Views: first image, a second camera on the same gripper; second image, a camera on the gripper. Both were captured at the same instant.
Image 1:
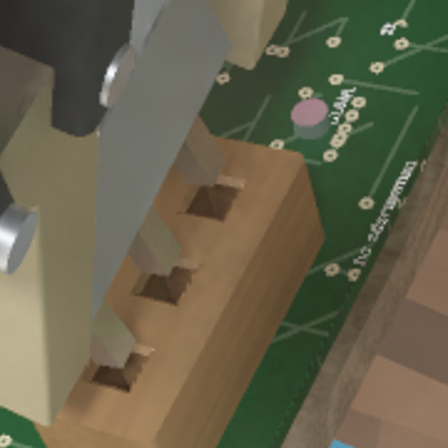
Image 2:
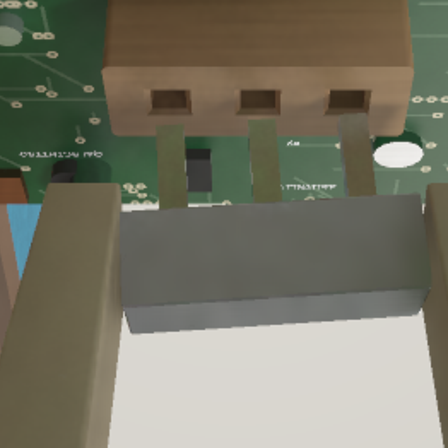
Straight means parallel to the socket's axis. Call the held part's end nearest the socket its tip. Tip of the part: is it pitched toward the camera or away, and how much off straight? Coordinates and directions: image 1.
Toward, 4°

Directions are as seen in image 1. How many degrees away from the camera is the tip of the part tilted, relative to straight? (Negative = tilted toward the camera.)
-4°

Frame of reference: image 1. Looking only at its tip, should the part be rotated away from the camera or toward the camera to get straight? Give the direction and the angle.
Away from the camera, 4°

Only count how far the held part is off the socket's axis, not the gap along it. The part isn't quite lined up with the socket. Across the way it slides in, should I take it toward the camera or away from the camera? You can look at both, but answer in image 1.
away

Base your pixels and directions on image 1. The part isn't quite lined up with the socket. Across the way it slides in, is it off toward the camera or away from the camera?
toward

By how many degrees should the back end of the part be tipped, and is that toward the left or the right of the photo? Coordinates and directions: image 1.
10°, toward the right.
